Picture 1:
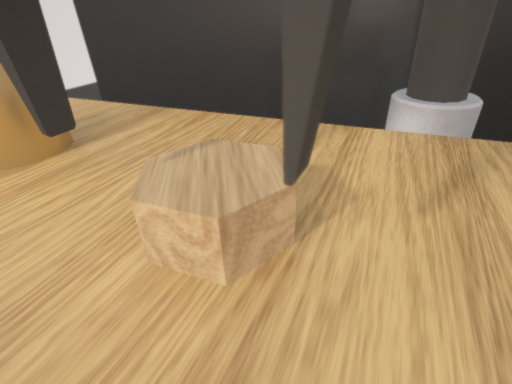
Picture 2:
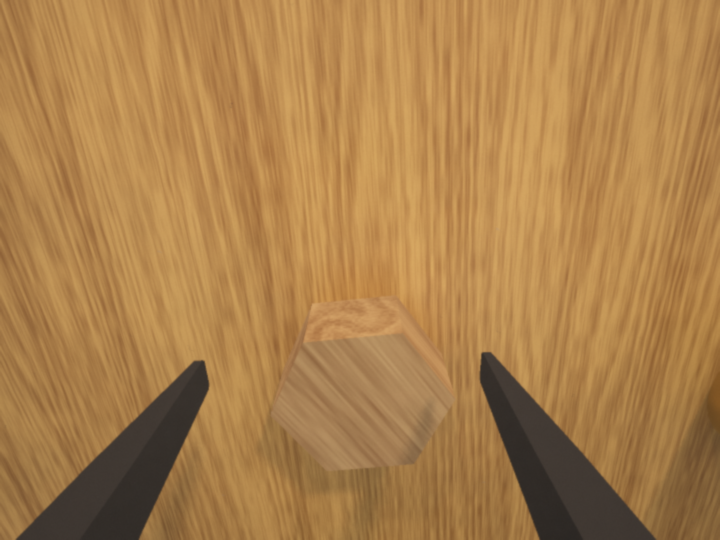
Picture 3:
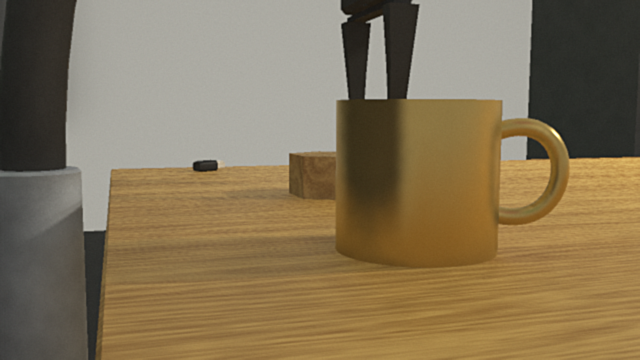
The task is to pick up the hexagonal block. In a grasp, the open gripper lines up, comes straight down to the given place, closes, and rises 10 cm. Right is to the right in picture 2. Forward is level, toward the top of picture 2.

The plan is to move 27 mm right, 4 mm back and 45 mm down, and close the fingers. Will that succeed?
No.

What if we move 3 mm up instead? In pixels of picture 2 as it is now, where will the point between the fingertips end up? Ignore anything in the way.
(342, 373)

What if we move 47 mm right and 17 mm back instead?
(465, 406)

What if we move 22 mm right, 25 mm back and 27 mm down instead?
(394, 379)

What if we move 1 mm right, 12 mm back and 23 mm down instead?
(346, 360)

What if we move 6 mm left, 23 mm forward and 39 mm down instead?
(331, 271)

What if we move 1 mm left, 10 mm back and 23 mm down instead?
(342, 356)

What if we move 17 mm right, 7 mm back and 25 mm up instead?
(394, 432)
